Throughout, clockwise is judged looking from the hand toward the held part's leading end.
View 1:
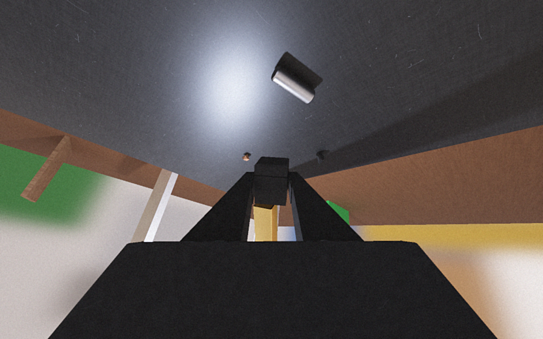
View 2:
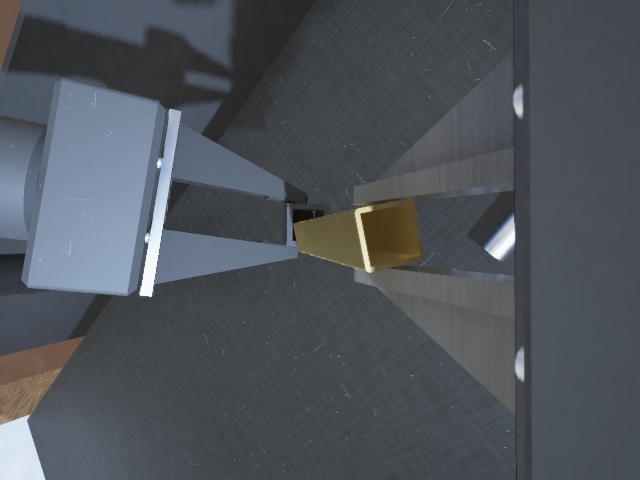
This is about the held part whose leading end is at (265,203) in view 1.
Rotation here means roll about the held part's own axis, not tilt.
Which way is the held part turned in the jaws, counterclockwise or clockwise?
Counterclockwise
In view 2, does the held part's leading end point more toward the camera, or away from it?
Away
